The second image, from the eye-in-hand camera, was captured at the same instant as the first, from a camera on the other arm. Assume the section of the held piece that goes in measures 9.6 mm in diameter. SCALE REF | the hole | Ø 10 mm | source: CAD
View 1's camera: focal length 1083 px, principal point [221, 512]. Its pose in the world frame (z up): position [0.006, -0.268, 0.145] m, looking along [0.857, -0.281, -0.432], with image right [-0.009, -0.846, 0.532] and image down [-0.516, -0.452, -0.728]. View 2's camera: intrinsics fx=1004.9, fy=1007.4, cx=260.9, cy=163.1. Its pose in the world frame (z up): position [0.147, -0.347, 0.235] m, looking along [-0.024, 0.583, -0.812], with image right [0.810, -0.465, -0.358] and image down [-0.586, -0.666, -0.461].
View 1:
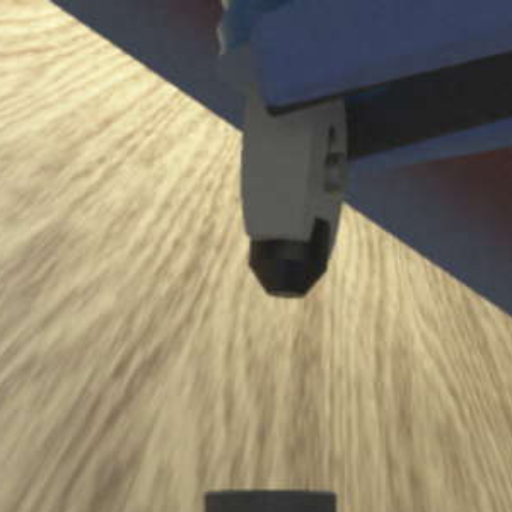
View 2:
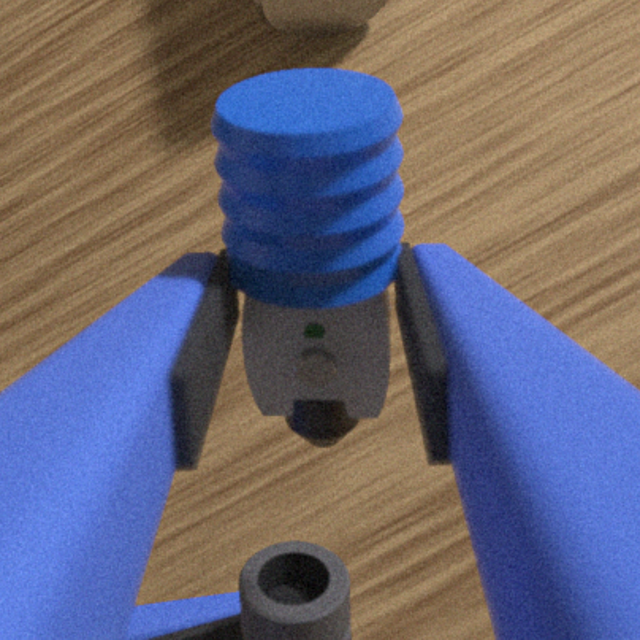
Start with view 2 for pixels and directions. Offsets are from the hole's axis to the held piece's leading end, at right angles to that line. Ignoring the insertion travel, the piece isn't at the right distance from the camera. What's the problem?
It's too close to the camera.
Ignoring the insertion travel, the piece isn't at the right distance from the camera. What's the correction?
Move it farther from the camera.
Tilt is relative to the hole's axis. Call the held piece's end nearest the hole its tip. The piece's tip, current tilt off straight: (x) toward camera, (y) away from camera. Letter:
y
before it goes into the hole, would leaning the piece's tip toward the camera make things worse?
no
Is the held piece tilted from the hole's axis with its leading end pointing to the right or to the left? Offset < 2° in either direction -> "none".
none
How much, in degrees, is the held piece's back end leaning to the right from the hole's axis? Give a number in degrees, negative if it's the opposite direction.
-1
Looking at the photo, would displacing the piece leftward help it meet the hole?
Yes
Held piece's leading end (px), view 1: [285, 295]
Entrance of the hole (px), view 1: [270, 491]
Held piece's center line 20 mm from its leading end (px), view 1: [299, 125]
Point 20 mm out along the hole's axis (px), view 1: [270, 317]
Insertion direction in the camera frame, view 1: [0.00, 1.00, 0.00]
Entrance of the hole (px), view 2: [293, 577]
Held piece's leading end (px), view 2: [323, 435]
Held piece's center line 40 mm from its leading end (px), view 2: [307, 149]
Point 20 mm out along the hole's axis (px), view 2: [287, 454]
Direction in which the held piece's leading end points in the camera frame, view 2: [0.07, 0.91, 0.42]
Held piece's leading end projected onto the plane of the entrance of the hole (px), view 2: [328, 581]
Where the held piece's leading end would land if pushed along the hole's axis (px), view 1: [284, 492]
